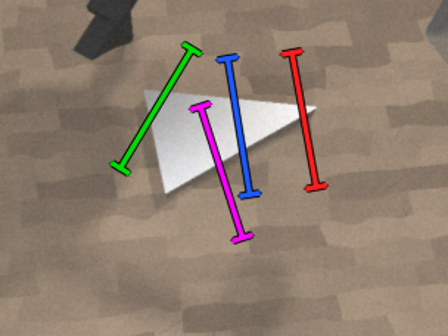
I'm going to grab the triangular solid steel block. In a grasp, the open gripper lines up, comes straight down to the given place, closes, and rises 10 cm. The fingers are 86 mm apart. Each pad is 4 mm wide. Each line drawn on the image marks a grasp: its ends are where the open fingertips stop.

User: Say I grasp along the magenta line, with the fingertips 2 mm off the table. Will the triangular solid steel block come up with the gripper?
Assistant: No.
